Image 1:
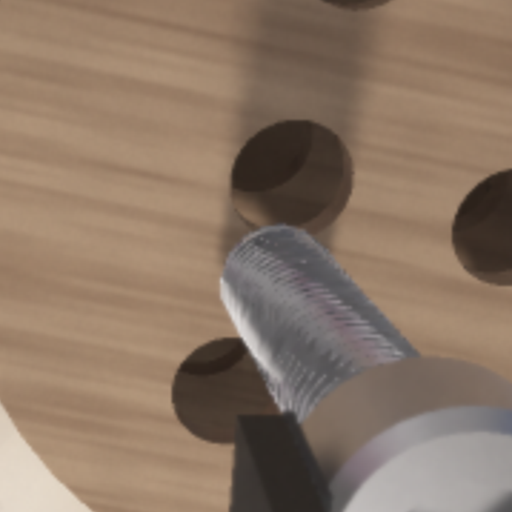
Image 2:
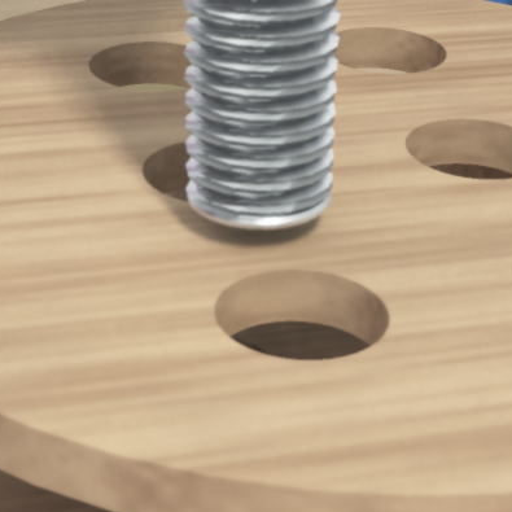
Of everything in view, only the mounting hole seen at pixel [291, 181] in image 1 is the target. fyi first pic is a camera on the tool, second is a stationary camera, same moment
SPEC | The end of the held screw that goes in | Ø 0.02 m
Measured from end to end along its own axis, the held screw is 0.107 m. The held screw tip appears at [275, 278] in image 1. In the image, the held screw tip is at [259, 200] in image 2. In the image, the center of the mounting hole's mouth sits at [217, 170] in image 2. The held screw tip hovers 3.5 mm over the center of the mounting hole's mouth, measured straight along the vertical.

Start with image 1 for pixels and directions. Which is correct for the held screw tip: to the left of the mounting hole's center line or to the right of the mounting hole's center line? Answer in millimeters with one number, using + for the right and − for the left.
-2
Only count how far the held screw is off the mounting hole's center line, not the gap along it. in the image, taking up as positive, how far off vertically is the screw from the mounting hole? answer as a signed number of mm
-17 mm
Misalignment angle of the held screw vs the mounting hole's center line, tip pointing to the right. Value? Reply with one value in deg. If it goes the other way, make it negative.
0
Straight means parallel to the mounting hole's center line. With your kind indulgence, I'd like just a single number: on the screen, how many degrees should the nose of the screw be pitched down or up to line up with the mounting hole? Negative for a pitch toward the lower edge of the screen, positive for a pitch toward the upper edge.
+3°
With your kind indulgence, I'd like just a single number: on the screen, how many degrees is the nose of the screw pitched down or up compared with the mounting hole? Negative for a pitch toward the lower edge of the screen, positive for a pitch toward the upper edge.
-3°
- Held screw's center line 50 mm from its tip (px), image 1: [339, 371]
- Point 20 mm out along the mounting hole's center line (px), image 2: [221, 38]
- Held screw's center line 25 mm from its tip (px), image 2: [262, 19]
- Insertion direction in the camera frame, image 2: [-0.04, 0.86, 0.51]
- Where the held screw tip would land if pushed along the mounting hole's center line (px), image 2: [257, 223]
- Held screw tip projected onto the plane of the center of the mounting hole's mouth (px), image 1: [272, 272]
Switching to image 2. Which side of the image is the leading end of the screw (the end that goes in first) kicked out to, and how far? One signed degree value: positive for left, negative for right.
-2°
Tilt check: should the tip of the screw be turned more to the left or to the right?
left
